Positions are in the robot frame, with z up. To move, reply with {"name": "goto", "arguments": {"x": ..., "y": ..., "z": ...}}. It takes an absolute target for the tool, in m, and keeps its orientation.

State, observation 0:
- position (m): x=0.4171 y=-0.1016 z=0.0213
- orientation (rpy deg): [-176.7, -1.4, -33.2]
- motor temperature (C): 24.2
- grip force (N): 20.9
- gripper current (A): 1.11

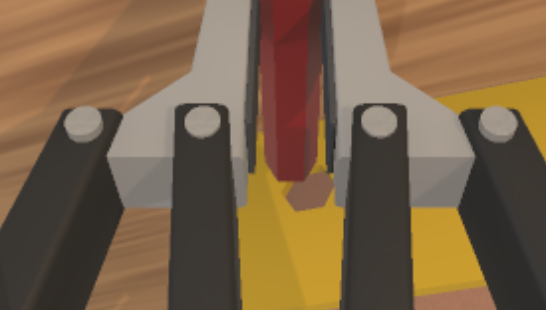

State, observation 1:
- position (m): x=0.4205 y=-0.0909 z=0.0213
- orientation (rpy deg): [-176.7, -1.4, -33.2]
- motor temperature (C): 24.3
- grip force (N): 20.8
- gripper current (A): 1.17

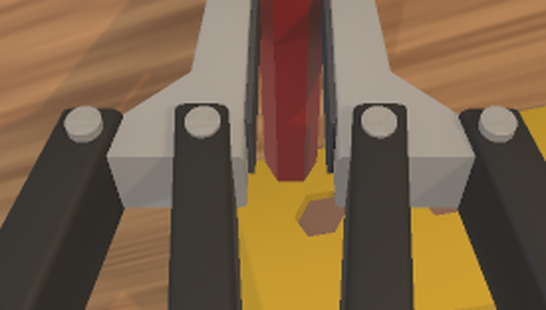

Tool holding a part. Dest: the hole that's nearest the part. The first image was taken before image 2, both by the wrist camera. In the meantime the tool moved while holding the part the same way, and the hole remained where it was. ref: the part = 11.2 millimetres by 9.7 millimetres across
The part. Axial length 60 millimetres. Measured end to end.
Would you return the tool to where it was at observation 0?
{"name": "goto", "arguments": {"x": 0.4171, "y": -0.1016, "z": 0.0213}}
